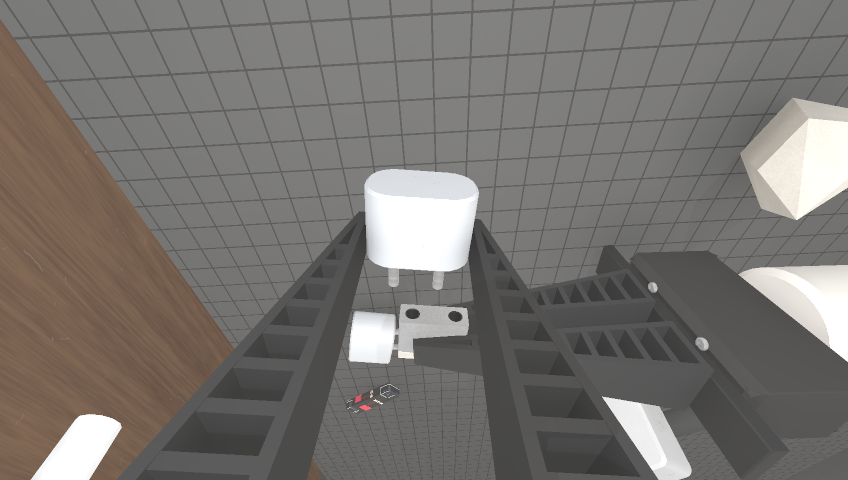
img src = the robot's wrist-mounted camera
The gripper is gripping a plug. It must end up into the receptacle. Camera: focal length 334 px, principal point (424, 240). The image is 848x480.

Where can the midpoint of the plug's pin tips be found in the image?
(415, 285)
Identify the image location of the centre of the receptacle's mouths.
(434, 315)
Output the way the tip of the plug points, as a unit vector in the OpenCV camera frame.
[-0.06, 0.83, 0.55]
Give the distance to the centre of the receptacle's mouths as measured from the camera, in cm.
15.2 cm
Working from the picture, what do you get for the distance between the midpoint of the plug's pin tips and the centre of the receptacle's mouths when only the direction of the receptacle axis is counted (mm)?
12.1 mm
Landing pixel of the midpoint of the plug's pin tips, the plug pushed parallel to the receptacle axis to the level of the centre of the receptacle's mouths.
(414, 305)
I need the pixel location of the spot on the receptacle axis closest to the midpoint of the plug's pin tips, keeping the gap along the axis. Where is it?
(436, 294)
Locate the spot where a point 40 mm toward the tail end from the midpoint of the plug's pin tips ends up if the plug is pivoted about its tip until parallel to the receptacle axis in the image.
(420, 203)
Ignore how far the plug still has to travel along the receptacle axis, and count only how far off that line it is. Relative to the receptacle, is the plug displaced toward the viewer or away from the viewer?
Away from the viewer
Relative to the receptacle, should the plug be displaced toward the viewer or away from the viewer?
Toward the viewer
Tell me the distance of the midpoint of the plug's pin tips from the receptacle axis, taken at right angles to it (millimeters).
10.2 mm
